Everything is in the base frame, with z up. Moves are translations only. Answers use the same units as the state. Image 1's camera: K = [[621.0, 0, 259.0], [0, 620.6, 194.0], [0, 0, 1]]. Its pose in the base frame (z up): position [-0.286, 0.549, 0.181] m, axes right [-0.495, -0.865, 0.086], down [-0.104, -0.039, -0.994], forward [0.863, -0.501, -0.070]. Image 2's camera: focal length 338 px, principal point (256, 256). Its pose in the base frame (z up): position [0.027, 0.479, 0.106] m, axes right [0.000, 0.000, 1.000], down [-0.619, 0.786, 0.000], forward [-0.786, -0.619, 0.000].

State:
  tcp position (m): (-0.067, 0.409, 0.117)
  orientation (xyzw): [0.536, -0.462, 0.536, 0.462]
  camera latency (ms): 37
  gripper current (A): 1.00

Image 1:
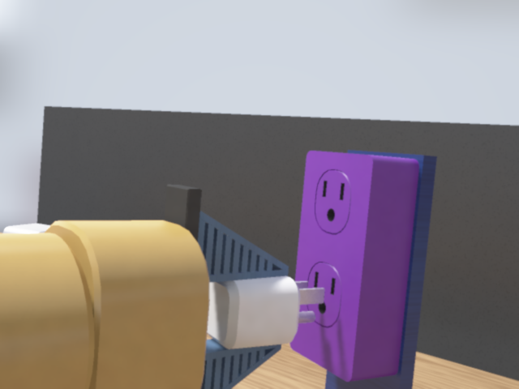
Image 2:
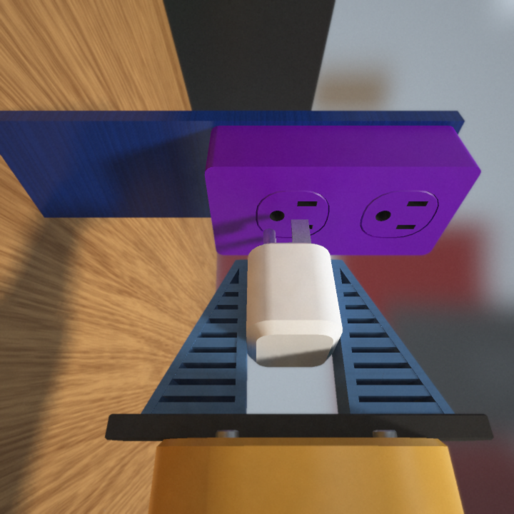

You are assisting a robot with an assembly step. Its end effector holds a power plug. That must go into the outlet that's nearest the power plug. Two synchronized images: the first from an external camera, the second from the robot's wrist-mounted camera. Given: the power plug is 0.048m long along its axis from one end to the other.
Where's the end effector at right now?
(-0.067, 0.409, 0.117)
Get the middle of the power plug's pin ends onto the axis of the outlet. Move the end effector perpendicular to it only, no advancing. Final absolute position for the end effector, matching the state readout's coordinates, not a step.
(-0.065, 0.409, 0.120)
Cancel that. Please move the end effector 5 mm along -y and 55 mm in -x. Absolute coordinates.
(-0.122, 0.404, 0.117)
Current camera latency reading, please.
37 ms
